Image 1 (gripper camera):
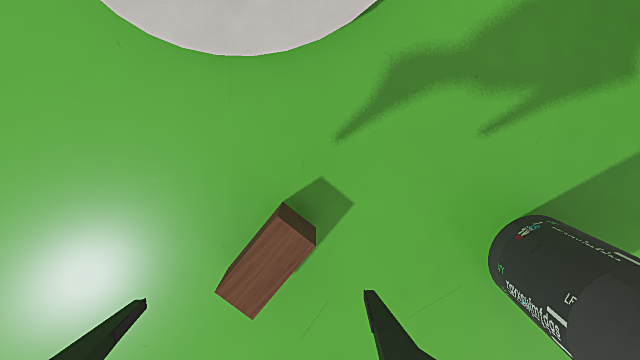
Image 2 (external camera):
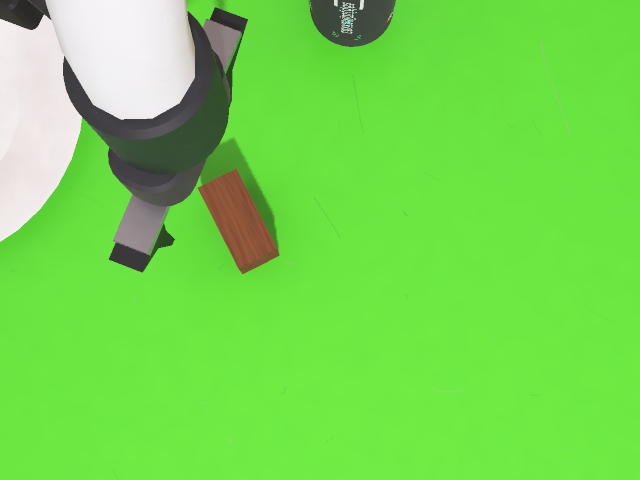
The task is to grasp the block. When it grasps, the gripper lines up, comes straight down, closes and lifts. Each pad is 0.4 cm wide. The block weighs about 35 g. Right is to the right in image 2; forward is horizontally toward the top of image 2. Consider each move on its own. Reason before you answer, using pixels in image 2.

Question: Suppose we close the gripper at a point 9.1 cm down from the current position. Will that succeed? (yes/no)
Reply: Open fingertips: (192, 258) and (239, 144)
Their height above the table: 1.9 cm
Way in: clear.
The fingers overlap it by 1.6 cm from their tips.
They meet a corner or a slope.
That's too steep for friction to hold.
Answer: no

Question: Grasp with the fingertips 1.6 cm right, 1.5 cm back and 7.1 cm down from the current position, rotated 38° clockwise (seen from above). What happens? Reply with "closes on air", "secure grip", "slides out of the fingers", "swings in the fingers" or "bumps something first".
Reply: Open fingertips: (181, 250) and (292, 185)
Their height above the table: 3.9 cm
Way in: clear.
Between the pads: nothing. They close 0.4 cm short of it.
Answer: closes on air

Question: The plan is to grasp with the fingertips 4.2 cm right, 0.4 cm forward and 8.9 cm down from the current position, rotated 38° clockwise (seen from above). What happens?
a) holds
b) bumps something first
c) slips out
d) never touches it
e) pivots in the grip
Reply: Open fingertips: (225, 225) and (332, 162)
Their height above the table: 2.1 cm
Way in: a finger hits the block at (224, 224).
Answer: b

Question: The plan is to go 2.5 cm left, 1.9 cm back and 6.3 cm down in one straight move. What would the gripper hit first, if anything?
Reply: Path of the gripper's tip: (199, 171) to (171, 222)
Height above the table: 11.0 cm to 4.7 cm
Nothing is in the way.
Answer: Nothing

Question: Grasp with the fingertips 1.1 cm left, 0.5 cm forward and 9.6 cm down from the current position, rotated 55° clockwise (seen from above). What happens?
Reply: Open fingertips: (140, 209) and (260, 179)
Their height above the table: 1.4 cm
Way in: clear.
The fingers overlap it by 2.1 cm from their tips.
They meet a corner or a slope.
That's too steep for friction to hold.
Answer: It slips out as the fingers close.
